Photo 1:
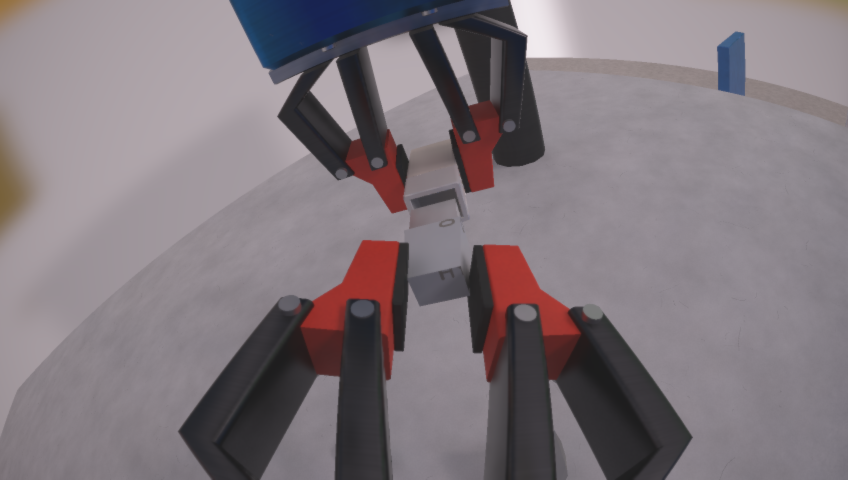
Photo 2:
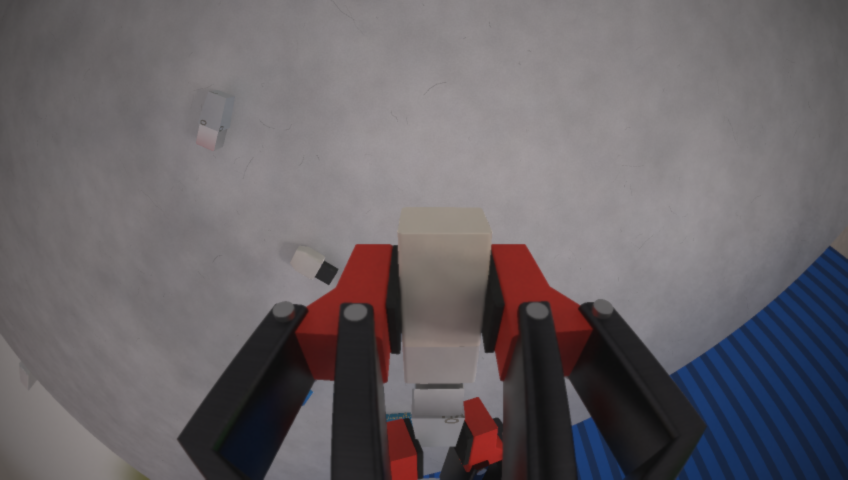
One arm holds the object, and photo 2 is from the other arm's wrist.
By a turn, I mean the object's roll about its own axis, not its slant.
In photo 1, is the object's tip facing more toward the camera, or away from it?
away
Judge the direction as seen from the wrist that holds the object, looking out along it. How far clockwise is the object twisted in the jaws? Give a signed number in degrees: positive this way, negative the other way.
-19
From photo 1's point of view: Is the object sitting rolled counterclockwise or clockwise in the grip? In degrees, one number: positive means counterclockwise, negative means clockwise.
19
